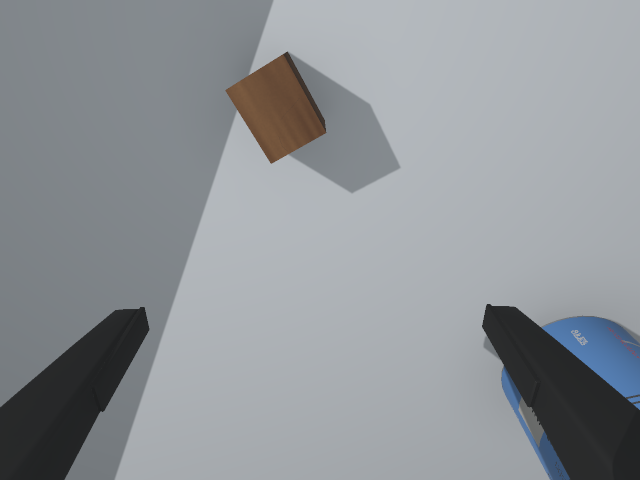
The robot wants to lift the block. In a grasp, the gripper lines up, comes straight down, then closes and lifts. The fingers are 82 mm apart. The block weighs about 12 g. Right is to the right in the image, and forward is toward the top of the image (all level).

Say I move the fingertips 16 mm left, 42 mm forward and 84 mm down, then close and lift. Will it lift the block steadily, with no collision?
Yes.

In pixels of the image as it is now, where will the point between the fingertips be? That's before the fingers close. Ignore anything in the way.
(271, 93)
